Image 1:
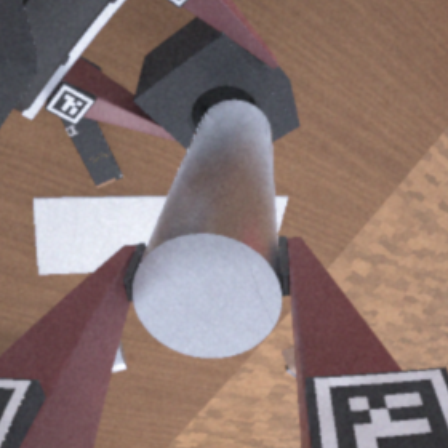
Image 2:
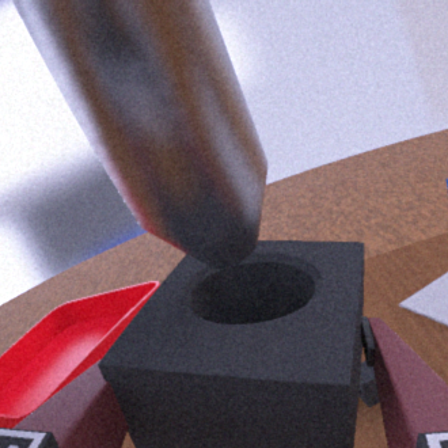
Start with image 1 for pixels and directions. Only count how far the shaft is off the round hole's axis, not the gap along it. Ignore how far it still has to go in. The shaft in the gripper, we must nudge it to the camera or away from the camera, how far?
Away from the camera, 1.3 mm.
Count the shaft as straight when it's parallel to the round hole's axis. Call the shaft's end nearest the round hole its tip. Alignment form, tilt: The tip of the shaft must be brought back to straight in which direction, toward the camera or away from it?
The tip must be brought back 20° toward the camera.
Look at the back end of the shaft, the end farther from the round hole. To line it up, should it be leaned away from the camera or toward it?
Away
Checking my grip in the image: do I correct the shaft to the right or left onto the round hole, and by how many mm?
Left, 4.7 mm
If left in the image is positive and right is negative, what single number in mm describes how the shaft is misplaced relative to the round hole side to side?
-4.7 mm
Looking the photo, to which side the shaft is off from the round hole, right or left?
Right
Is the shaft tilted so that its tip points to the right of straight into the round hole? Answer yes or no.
yes
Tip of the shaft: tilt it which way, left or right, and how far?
4° to the left
